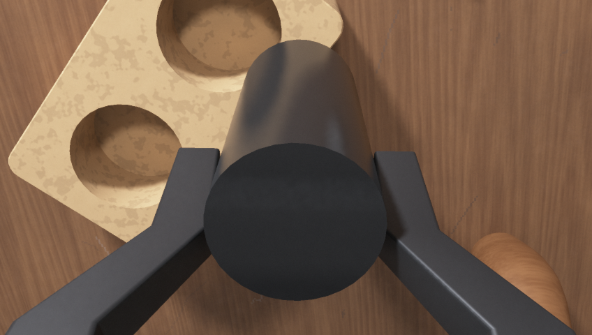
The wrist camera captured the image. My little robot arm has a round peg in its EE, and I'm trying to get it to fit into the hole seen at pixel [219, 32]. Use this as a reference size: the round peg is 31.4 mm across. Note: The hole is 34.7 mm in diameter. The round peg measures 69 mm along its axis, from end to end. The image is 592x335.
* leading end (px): (299, 95)
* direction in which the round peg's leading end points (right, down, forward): [0.01, -0.42, 0.91]
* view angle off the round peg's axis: 19°

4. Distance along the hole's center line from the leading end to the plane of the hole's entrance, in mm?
Hard to tell when looking along the axis: probably 0 to 16 mm. A side view would help.
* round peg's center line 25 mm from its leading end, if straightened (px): (299, 129)
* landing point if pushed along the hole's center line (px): (299, 88)

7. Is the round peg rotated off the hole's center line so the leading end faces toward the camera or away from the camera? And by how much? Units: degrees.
0°

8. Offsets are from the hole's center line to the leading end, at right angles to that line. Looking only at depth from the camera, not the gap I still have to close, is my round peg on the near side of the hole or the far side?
It's on the far side.

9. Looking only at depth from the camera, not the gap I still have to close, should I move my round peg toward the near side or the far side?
Toward the near side.

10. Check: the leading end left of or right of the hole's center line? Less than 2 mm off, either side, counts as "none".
right

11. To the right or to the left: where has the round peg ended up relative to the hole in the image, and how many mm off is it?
To the right, 26 mm

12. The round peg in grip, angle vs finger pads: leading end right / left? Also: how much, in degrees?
0°
